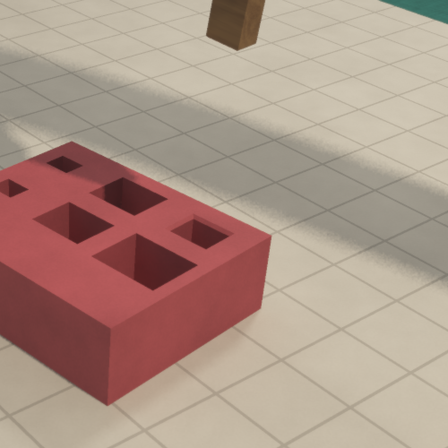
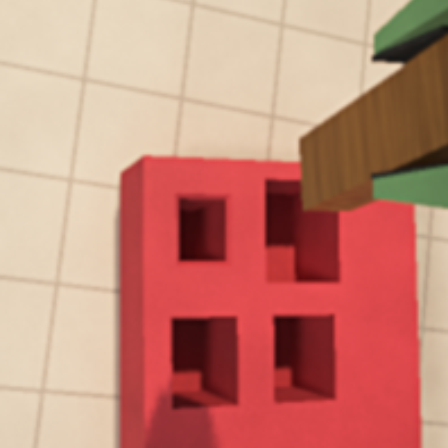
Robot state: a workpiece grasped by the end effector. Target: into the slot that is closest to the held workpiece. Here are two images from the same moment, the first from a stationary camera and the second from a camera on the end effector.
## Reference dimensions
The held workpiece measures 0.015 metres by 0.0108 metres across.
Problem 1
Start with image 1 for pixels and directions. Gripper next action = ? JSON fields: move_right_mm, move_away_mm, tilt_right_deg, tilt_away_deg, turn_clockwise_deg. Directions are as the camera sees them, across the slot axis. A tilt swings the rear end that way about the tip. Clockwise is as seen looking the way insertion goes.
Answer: {"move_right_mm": -4.4, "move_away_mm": 2.6, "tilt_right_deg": -5, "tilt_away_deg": 3, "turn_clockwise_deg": 1}

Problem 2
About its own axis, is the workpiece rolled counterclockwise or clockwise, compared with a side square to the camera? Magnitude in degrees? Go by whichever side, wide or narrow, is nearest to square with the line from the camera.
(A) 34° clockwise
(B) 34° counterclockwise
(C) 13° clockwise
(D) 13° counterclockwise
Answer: A
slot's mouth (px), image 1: (199, 231)
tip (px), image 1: (230, 40)
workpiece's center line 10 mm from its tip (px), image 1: (235, 14)
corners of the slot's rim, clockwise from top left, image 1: (169, 228), (193, 215), (229, 233), (205, 246)
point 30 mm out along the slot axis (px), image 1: (205, 165)
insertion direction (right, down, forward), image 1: [-0.01, 0.81, 0.59]
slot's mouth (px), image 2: (204, 229)
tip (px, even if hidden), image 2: (323, 175)
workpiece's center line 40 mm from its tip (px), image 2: (439, 113)
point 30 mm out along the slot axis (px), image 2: (237, 221)
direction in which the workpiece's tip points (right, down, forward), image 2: [-0.27, 0.17, 0.95]
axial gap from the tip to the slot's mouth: 82.4 mm
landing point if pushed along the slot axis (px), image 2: (202, 213)
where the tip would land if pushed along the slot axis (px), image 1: (209, 235)
